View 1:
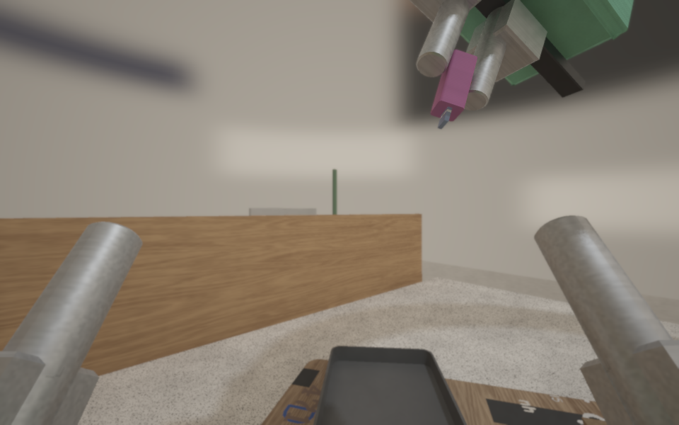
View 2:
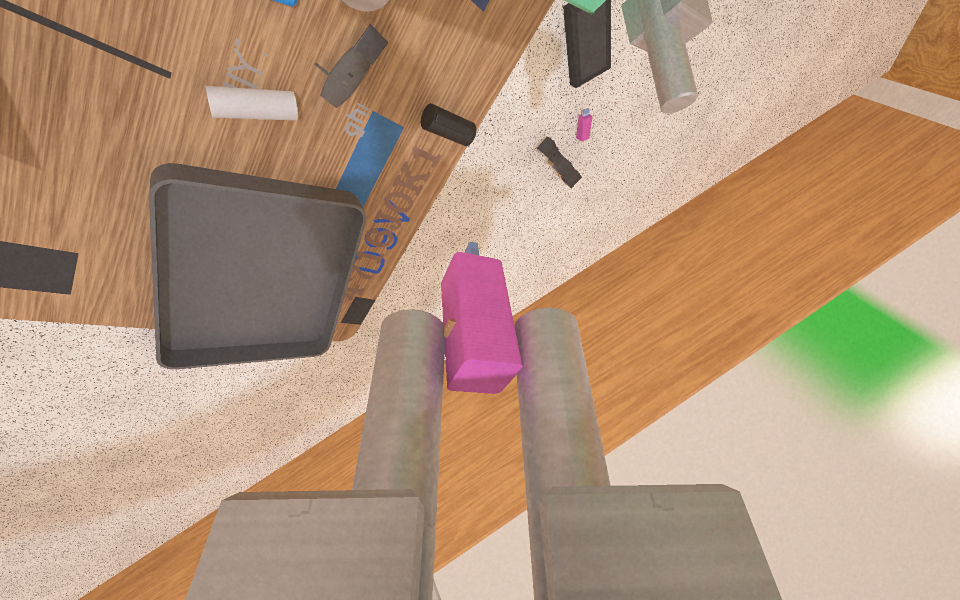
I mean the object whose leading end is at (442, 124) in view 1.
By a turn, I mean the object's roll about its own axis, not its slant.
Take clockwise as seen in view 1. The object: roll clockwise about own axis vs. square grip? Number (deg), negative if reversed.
-22
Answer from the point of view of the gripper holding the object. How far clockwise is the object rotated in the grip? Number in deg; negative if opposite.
+22
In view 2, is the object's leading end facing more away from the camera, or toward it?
away
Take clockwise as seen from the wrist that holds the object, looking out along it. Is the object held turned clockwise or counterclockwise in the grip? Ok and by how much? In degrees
clockwise, 22°
